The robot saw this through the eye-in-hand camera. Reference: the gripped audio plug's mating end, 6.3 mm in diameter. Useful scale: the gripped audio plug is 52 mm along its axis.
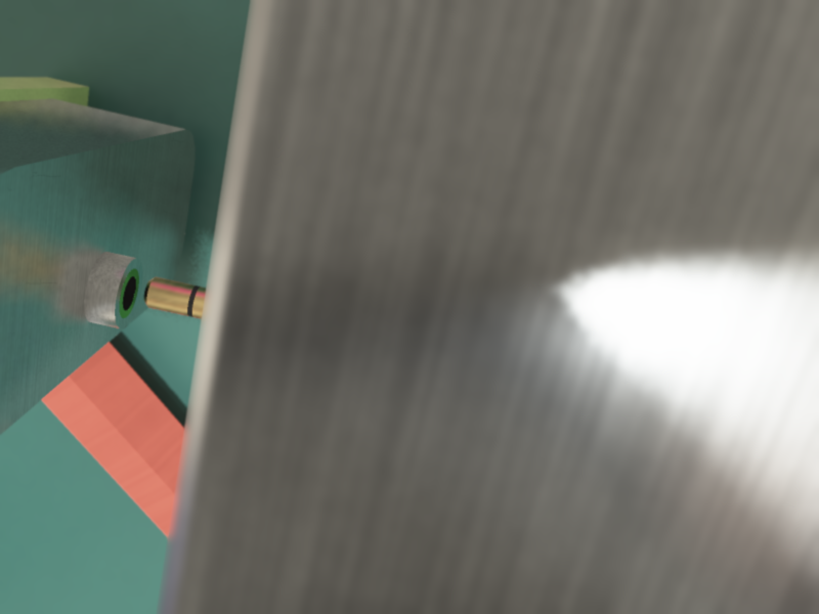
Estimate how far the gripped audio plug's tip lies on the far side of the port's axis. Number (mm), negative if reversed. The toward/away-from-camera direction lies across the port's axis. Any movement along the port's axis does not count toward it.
+2.7

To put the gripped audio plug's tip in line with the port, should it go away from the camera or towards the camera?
Towards

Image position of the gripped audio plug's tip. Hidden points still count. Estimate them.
(147, 291)

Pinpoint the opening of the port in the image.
(129, 293)

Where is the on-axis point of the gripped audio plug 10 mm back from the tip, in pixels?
(197, 301)

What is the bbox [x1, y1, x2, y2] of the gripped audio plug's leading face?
[143, 280, 151, 301]

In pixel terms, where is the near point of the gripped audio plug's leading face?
(144, 290)

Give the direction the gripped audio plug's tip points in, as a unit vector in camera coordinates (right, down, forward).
[-0.97, -0.22, -0.06]

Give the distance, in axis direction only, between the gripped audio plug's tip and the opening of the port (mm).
2.6 mm

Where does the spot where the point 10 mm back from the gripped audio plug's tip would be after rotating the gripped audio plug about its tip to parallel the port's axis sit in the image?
(197, 301)

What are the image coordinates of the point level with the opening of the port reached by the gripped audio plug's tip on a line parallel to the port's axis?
(134, 288)
